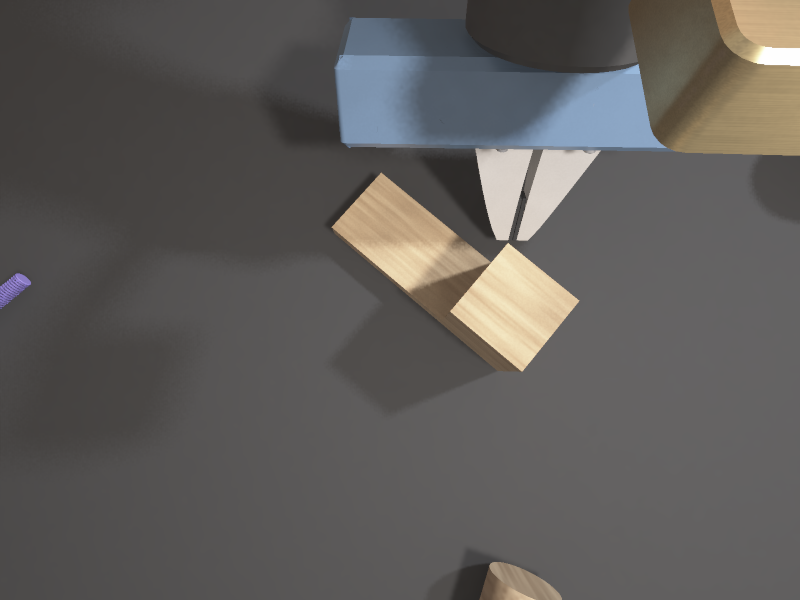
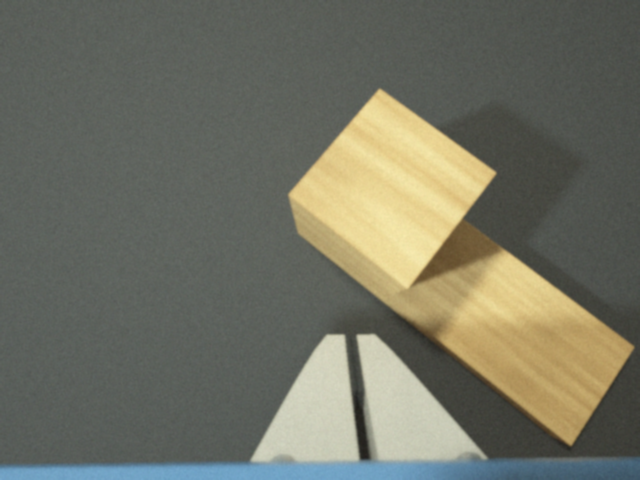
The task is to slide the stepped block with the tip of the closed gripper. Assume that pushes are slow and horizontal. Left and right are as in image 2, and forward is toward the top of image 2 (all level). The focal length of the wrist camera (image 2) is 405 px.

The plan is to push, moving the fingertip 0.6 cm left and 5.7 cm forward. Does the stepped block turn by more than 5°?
Yes

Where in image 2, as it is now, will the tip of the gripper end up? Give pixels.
(332, 178)

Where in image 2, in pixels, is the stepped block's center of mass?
(419, 245)
